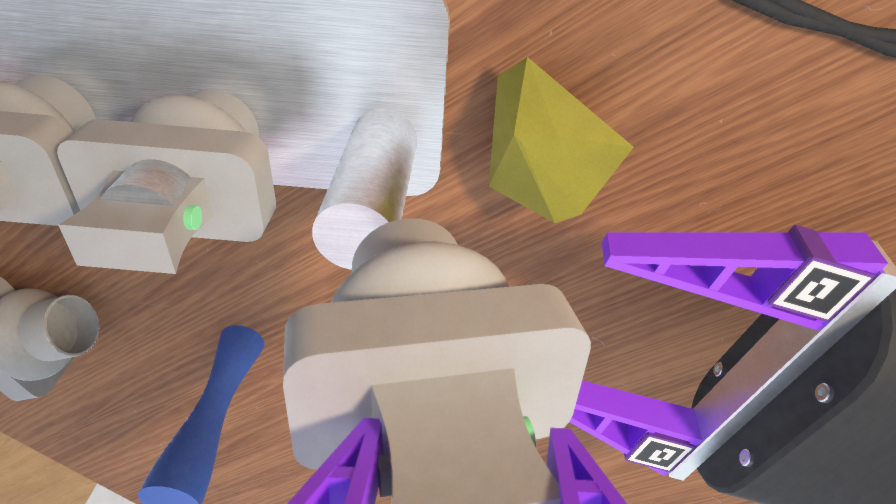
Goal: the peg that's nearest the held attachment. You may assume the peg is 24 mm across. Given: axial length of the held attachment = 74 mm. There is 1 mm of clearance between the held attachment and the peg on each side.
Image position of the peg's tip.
(354, 238)
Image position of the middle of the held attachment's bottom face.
(406, 264)
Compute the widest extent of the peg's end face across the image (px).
85 px
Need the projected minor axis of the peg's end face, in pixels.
65 px
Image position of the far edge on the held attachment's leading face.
(396, 306)
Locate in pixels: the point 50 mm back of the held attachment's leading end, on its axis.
(446, 417)
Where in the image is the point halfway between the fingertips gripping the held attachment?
(465, 444)
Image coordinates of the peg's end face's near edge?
(360, 205)
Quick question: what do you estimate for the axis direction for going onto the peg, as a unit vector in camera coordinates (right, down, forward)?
[0.06, -0.63, 0.78]
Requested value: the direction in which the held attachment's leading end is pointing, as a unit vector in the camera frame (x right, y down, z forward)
[-0.21, -0.56, 0.80]
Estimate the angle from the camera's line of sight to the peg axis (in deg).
39.4°
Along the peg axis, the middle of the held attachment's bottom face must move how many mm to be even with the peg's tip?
14.8 mm
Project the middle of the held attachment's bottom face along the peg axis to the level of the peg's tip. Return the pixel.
(412, 230)
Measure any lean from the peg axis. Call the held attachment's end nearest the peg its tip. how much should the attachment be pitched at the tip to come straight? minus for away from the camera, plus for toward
+7.9°
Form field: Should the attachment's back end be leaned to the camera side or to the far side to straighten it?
The back end should be leaned 7.9° to the far side.
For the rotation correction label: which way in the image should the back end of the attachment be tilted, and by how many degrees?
Left, 13.9°
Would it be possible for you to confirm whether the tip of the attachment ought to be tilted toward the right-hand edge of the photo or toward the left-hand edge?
It ought to be tilted toward the right-hand edge.
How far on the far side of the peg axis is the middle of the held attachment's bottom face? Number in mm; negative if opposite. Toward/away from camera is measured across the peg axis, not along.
-7.8
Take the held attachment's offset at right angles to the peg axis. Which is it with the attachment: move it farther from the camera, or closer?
Move it farther from the camera, 7.8 mm.
